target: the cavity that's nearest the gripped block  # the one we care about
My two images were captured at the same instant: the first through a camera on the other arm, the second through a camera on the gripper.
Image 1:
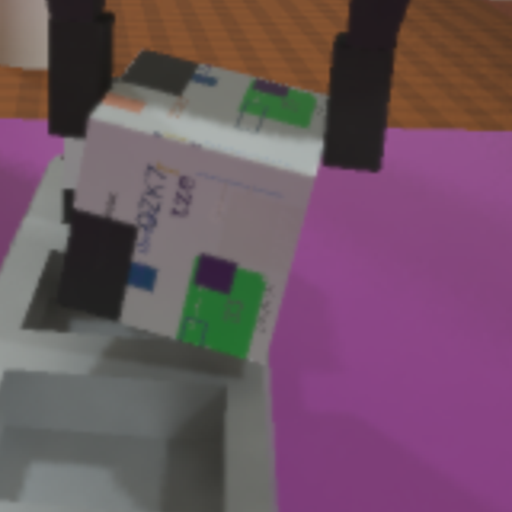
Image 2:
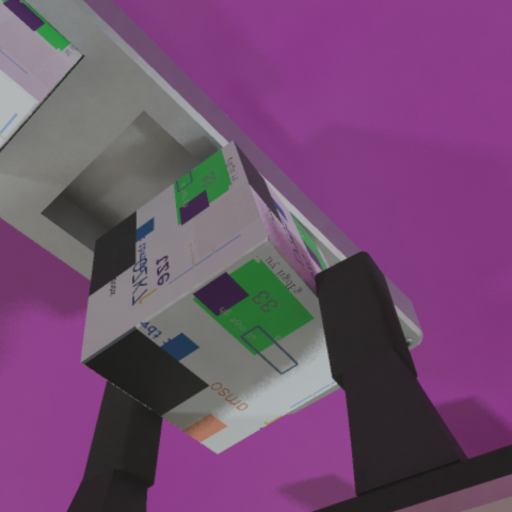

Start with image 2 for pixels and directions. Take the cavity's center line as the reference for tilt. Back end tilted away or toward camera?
toward
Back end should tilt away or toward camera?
away
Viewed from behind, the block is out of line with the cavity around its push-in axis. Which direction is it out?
Clockwise
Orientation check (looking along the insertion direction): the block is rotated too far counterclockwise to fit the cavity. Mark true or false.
False
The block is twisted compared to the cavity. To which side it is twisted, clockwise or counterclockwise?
Clockwise
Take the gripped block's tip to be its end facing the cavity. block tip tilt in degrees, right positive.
-10
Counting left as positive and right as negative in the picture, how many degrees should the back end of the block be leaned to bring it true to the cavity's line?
10°
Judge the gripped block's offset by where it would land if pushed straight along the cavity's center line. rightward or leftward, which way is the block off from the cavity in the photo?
rightward
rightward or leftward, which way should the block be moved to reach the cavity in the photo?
leftward
